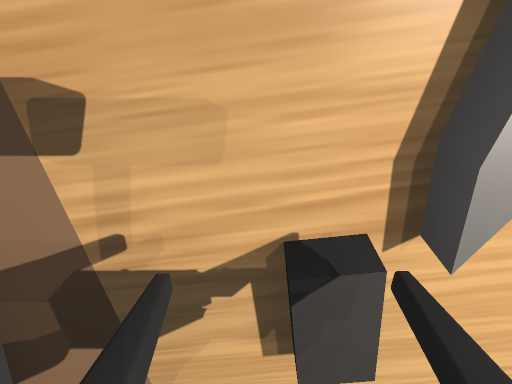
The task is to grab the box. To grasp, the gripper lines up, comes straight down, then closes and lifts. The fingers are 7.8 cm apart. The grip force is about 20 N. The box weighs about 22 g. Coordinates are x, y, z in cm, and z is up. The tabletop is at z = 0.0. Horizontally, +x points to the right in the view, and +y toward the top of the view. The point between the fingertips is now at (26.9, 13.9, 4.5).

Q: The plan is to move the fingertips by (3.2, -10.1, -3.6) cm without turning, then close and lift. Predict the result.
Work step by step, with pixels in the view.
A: Open fingertips: (258, 360) and (387, 359)
Their height above the table: 0.9 cm
Way in: clear.
The fingers overlap it by 1.8 cm from their tips.
They only catch its edge, so the first finger pushes it aside.
Answer: A finger catches its edge, and pushes it aside.

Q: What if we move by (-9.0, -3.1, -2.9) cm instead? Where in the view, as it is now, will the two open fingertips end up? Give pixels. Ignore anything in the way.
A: (3, 286) and (167, 285)

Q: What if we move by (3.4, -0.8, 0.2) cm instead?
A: (266, 300) and (483, 298)

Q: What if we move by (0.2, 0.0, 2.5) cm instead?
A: (159, 345) and (433, 342)

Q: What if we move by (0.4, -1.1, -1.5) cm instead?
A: (193, 274) and (383, 272)
